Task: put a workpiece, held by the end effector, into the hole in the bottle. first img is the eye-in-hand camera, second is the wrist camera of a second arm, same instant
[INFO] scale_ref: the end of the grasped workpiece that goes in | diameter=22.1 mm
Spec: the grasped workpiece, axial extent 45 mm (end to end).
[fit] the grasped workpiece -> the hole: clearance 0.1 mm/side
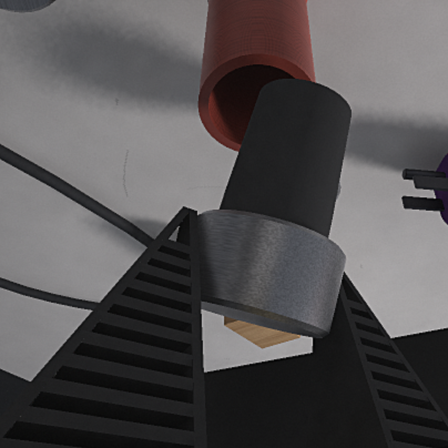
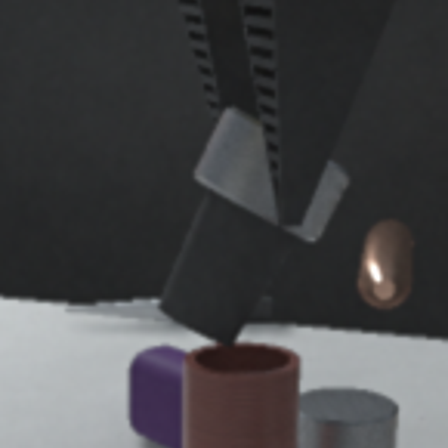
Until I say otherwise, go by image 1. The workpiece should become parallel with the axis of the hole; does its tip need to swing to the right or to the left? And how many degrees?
Left, 17°
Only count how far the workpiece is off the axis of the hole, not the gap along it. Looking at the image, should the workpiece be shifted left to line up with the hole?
Yes
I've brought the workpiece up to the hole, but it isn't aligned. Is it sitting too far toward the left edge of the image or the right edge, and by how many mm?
The right edge, 10.1 mm
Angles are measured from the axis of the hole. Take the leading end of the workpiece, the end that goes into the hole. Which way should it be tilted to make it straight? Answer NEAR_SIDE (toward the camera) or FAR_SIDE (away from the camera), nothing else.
FAR_SIDE
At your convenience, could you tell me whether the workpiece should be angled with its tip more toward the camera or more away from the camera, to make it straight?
Away
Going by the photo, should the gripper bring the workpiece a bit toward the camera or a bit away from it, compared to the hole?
A bit away from the camera, 4.9 mm.
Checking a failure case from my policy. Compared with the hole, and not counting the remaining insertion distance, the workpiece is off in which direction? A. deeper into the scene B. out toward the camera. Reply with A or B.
B
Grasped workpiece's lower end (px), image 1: [304, 107]
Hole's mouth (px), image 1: [258, 109]
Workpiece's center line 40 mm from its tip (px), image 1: [255, 292]
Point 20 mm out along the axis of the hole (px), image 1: [258, 173]
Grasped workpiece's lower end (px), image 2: [195, 326]
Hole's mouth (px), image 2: [242, 358]
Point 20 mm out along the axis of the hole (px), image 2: [244, 270]
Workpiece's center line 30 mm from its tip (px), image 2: [257, 204]
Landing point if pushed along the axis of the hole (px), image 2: [195, 354]
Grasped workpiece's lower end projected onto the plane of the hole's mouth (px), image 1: [302, 87]
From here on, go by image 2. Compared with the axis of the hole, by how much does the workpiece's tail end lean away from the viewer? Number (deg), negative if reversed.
+7
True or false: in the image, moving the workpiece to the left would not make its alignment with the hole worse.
False
